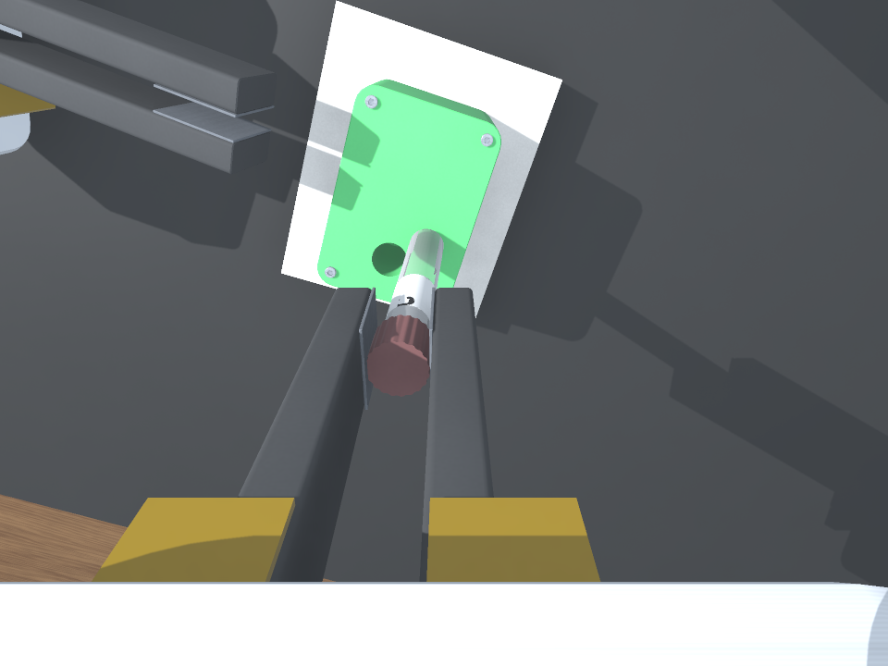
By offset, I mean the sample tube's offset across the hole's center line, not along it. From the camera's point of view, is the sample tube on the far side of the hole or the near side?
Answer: The near side
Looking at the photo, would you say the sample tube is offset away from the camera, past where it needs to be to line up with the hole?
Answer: No
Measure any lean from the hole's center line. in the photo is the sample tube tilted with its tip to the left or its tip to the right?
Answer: right
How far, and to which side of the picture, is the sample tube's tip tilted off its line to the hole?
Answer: 2° to the right
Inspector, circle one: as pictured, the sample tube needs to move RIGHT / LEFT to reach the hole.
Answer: Left
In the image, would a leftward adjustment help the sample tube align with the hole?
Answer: Yes
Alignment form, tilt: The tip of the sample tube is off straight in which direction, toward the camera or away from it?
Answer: The tip is off straight by 4° toward the camera.
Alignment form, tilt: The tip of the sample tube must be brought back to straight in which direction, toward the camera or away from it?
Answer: The tip must be brought back 4° away from the camera.
